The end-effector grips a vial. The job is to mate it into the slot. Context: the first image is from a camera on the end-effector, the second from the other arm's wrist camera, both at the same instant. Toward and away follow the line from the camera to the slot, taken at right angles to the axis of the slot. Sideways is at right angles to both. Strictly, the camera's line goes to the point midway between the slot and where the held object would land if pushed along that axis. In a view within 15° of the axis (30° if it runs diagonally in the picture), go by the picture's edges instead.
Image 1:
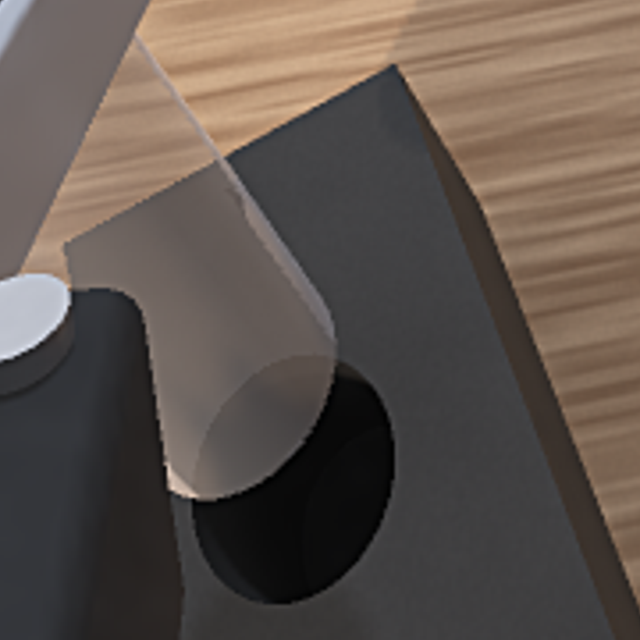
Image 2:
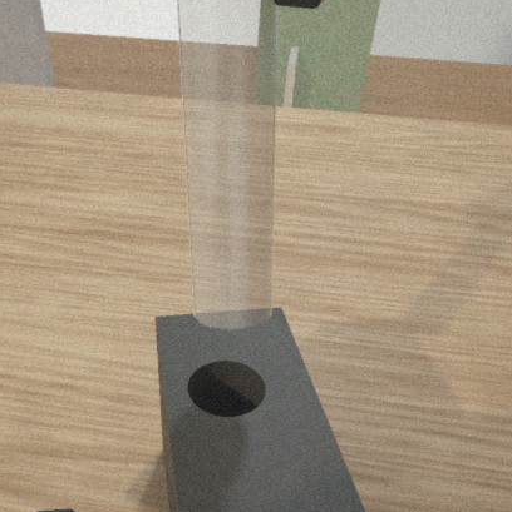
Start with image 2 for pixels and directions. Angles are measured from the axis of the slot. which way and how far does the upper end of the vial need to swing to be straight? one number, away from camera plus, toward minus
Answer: -14.6°
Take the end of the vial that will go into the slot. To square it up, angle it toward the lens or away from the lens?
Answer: Away from the lens
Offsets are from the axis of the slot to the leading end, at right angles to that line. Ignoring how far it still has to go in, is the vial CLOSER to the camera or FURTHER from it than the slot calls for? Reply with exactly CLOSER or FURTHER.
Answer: FURTHER
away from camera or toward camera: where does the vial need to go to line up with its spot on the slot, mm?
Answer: toward camera, 5 mm
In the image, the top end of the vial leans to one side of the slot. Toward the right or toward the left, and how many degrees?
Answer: Toward the left, 4.3°
